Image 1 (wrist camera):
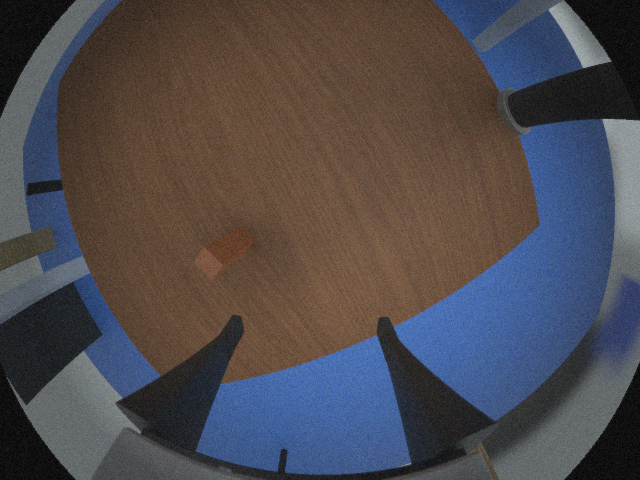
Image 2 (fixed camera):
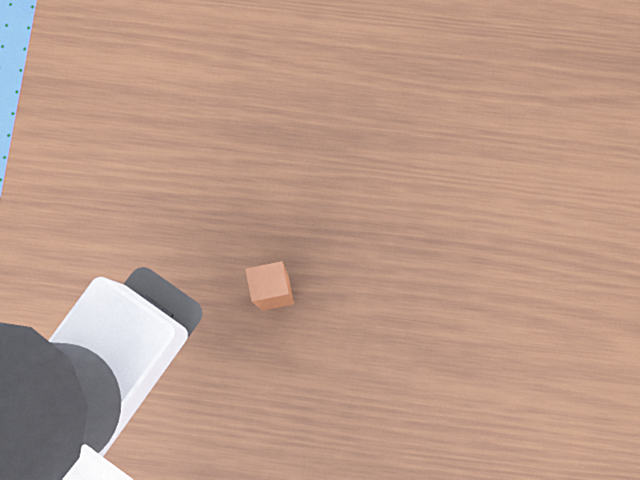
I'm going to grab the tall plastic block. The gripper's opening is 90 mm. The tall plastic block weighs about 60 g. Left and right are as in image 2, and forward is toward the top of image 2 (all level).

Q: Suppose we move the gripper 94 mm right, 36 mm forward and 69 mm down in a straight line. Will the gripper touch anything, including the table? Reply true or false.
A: false
